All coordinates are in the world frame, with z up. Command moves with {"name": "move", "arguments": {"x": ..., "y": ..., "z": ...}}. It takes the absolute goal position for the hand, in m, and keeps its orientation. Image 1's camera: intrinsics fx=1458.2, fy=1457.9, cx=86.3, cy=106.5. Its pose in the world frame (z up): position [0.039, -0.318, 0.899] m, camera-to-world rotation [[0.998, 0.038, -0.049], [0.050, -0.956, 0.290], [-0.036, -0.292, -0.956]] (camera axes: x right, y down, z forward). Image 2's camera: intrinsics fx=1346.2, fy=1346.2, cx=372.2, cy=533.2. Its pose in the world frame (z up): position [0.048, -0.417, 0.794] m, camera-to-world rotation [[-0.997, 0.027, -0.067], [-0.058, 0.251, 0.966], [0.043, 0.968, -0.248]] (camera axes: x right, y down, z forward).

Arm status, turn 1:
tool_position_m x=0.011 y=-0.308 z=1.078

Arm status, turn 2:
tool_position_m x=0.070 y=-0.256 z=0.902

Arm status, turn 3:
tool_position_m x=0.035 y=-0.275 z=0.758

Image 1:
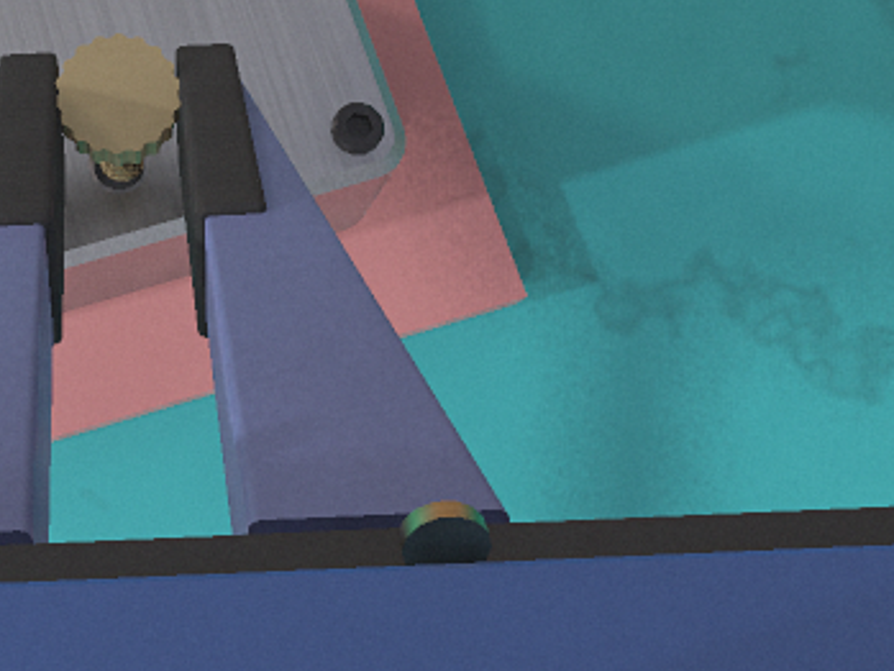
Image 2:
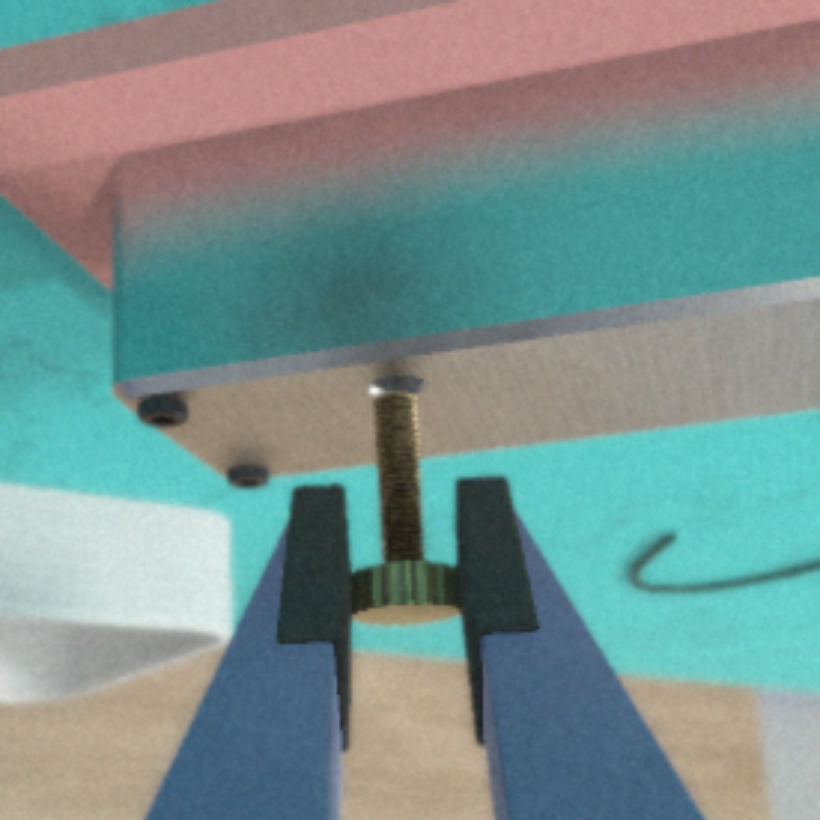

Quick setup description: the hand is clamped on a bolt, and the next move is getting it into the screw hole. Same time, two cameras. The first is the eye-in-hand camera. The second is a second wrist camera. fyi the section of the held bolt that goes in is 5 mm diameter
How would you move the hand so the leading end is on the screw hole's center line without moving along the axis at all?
{"name": "move", "arguments": {"x": 0.035, "y": -0.275, "z": 0.758}}

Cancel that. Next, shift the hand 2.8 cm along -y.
{"name": "move", "arguments": {"x": 0.035, "y": -0.303, "z": 0.758}}

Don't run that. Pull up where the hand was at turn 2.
x=0.070 y=-0.256 z=0.902
